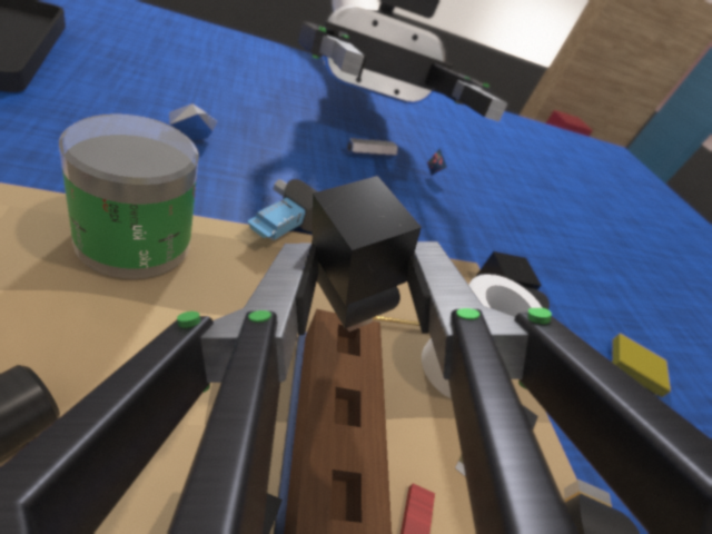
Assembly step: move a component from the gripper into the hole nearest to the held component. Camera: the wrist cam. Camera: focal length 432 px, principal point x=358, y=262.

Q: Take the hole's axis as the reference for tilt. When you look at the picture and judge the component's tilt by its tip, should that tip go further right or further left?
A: The tip should go further left.
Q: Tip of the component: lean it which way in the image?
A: Left
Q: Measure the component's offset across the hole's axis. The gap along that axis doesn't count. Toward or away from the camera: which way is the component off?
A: Toward the camera
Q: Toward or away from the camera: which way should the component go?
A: Away from the camera
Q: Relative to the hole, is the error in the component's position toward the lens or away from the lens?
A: Toward the lens
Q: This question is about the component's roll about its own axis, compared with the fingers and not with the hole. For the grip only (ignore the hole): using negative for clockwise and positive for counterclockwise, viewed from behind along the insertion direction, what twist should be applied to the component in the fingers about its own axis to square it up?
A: -27.9°
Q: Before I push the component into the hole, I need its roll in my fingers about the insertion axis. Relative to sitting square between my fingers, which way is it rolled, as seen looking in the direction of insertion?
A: Counterclockwise
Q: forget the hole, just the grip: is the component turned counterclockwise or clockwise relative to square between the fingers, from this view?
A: counterclockwise
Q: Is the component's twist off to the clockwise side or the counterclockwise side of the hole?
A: counterclockwise
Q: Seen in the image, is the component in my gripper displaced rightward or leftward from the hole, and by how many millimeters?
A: Leftward, 4 mm
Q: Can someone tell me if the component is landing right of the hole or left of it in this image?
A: It's landing left of it.
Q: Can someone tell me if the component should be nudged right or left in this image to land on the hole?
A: It should be nudged right.
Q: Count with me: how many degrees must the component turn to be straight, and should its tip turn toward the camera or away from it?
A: 10.3 degrees, toward the camera.
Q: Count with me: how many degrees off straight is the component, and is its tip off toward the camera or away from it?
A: 10.3 degrees, away from the camera.
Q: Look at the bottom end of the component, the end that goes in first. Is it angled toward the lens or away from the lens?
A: away
